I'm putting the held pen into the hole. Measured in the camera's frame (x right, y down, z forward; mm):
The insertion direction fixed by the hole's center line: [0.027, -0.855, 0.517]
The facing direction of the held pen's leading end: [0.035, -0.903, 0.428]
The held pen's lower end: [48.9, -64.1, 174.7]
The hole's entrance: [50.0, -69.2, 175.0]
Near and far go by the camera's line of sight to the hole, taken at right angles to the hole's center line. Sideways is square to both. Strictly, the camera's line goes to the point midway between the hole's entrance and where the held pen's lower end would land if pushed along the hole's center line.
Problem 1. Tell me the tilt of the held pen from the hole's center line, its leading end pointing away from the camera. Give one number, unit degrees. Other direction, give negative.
-5

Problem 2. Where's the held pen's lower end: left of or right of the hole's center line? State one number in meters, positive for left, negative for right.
+0.002

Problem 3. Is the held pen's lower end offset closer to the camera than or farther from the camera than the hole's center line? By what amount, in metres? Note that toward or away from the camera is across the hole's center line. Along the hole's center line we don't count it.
Farther, 0.002 m

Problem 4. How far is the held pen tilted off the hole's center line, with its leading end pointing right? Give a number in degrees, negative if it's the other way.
+3
